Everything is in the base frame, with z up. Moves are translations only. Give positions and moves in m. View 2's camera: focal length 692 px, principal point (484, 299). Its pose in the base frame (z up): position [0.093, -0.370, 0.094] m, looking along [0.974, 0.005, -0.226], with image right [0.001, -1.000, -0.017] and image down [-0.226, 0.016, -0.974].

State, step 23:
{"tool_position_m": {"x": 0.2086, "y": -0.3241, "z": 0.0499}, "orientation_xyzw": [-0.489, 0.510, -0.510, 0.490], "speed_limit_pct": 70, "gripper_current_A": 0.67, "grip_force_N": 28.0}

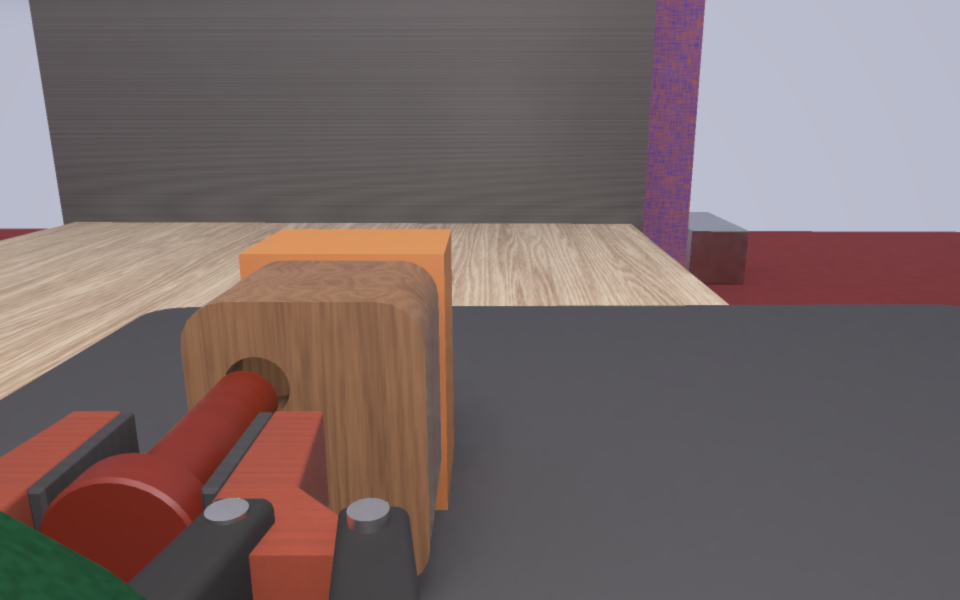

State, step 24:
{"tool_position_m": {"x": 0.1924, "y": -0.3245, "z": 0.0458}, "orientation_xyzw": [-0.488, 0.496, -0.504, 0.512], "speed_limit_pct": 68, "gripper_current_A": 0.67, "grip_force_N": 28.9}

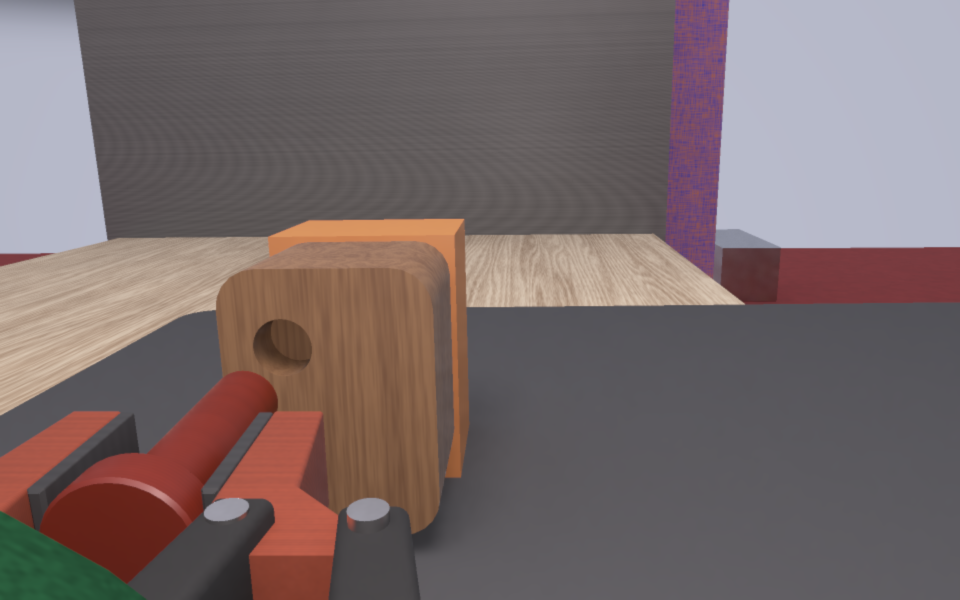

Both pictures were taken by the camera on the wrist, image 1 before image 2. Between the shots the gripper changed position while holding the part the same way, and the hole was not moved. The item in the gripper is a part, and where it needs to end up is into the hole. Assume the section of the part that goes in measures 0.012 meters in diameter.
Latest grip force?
28.9 N
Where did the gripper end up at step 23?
{"x": 0.2086, "y": -0.3241, "z": 0.0499}
